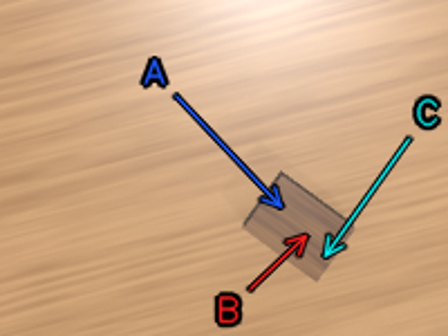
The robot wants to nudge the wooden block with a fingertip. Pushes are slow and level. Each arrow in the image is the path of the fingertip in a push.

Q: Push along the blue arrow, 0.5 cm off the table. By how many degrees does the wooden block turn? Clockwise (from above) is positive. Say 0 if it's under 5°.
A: 0
